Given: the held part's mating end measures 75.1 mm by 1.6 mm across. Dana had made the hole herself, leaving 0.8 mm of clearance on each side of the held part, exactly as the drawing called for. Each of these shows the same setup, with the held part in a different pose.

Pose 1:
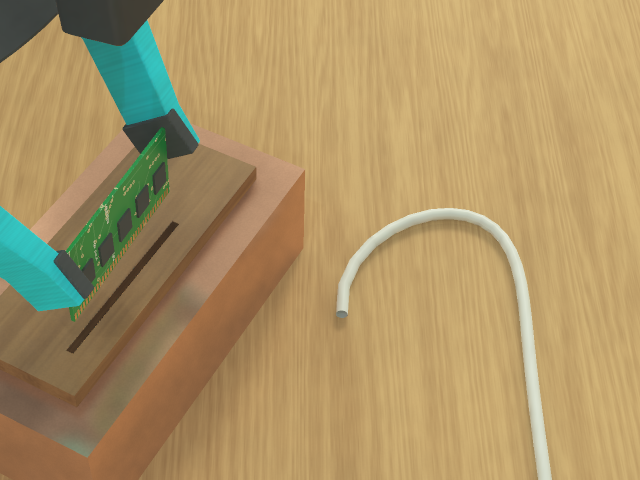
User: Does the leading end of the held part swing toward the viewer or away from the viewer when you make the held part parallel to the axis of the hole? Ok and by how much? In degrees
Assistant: 1° away

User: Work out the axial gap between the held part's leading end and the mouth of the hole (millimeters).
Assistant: 22.6

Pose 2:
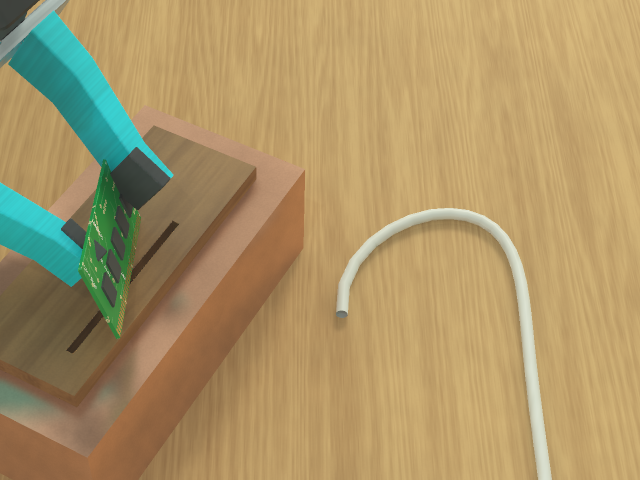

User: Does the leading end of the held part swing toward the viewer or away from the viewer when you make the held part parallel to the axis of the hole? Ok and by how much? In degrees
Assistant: 15° away

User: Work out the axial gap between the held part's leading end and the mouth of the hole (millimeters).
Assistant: 7.7

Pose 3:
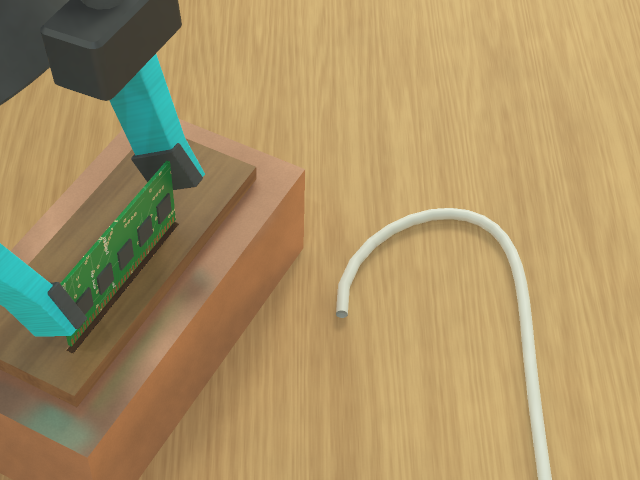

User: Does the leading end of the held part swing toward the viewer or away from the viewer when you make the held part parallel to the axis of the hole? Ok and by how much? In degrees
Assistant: 0°

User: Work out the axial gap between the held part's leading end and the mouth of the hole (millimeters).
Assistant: 2.7

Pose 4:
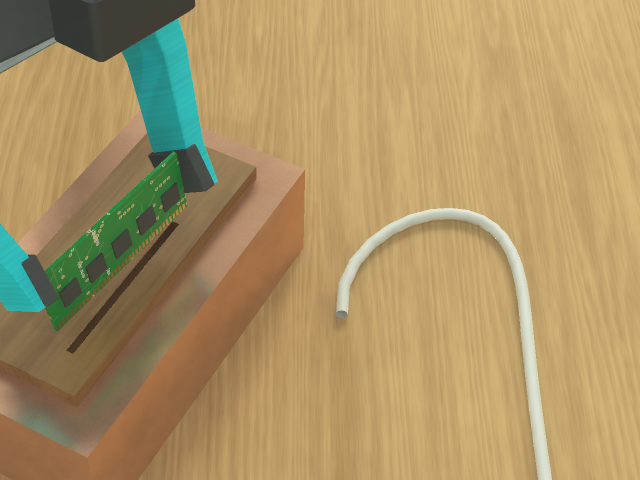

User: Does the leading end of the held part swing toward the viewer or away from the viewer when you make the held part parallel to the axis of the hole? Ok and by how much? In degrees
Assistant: 6° toward

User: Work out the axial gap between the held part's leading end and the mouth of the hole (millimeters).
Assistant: 11.4

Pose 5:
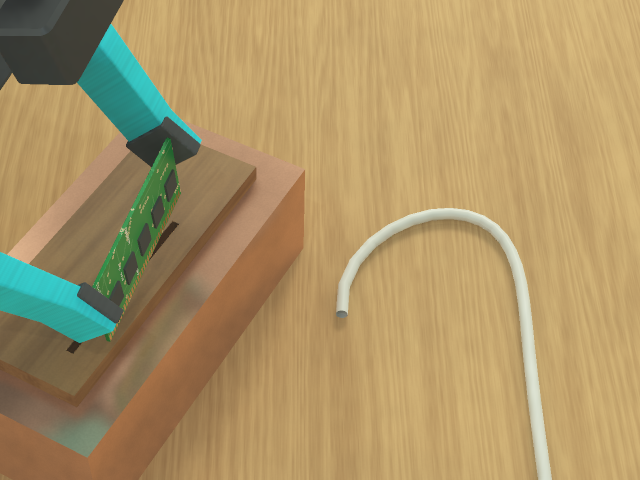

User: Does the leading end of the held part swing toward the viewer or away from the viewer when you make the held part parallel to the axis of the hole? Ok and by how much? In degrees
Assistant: 4° toward

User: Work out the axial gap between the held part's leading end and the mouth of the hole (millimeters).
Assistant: 12.0

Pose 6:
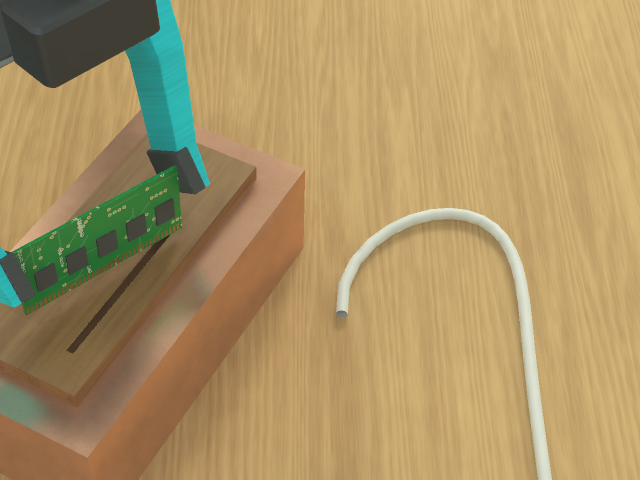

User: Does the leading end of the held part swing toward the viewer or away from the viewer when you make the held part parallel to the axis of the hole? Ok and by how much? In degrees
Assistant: 2° away

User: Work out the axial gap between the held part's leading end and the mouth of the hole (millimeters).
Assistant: 5.0

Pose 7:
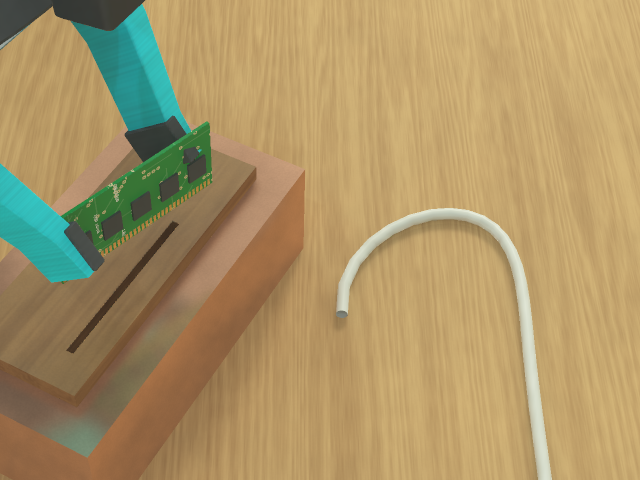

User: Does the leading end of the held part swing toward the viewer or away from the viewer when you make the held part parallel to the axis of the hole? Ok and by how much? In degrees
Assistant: 3° toward

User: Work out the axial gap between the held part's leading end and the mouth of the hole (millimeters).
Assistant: 26.3

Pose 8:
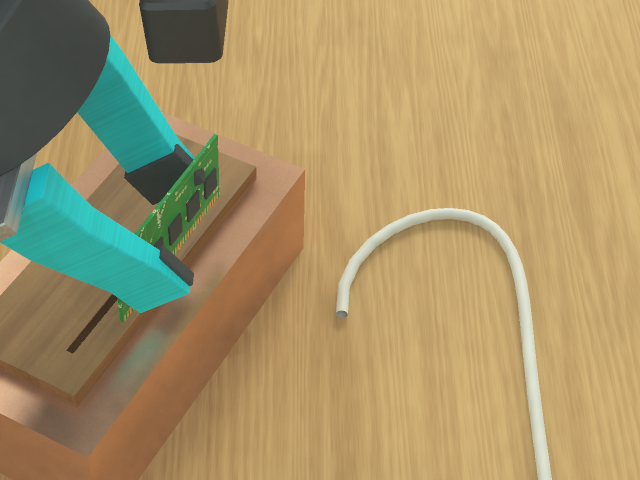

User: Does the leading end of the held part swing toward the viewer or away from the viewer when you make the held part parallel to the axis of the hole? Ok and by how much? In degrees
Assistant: 1° away

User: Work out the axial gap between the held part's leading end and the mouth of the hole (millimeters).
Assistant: 14.8
